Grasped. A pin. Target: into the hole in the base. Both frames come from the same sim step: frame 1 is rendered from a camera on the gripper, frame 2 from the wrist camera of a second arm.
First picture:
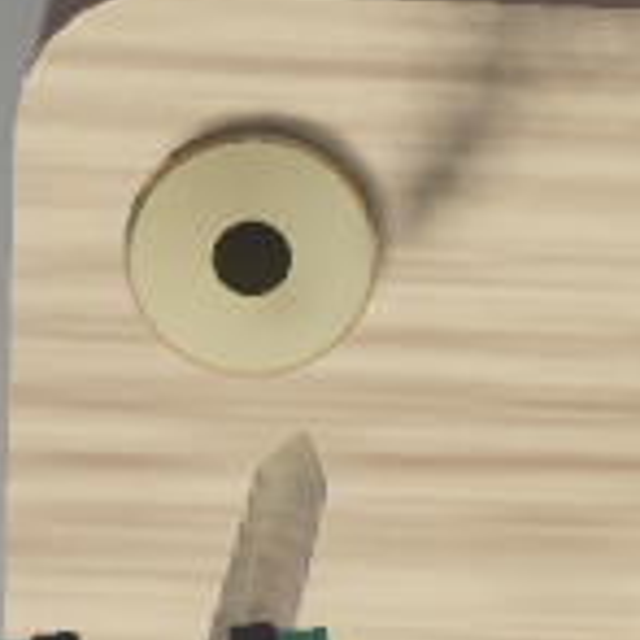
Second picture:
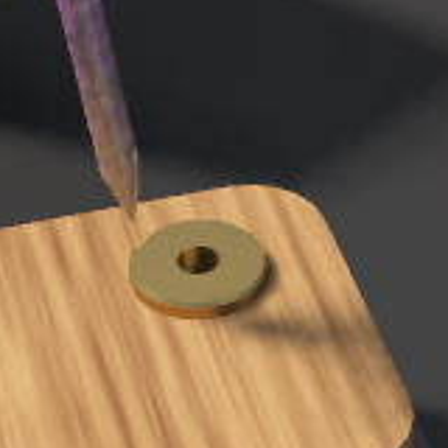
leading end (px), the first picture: (303, 435)
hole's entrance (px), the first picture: (251, 258)
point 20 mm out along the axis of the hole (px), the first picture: (253, 384)
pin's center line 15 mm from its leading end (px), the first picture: (265, 579)
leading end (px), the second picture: (132, 219)
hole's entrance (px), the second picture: (198, 260)
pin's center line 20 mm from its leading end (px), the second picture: (87, 33)
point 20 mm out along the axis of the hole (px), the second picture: (188, 93)
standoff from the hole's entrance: 0.89 cm
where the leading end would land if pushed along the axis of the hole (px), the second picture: (138, 291)
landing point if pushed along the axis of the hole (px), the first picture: (300, 377)

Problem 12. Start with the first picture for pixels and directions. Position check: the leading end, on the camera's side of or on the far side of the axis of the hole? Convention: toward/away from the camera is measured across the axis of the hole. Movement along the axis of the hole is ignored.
far side

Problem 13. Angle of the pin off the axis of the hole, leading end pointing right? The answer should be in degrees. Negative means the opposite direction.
8

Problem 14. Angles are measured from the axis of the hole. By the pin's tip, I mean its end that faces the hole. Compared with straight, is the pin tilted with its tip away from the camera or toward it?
It's tilted with its tip toward the camera.

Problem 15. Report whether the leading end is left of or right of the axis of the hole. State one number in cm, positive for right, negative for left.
0.24

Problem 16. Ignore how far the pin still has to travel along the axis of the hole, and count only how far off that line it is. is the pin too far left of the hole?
no
